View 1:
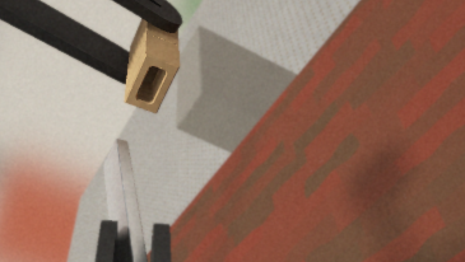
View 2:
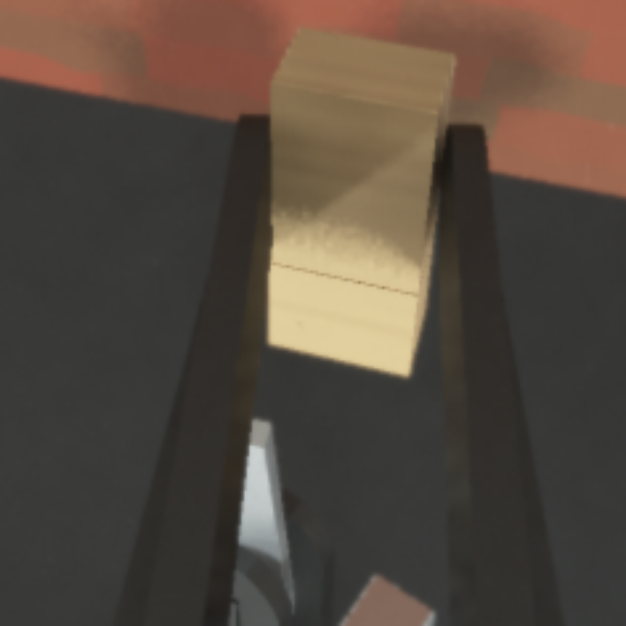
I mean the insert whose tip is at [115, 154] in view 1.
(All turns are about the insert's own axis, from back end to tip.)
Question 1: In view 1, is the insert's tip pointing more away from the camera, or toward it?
Away

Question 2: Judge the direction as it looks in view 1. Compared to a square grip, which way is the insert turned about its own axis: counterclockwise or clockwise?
Clockwise

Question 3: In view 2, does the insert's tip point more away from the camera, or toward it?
Toward
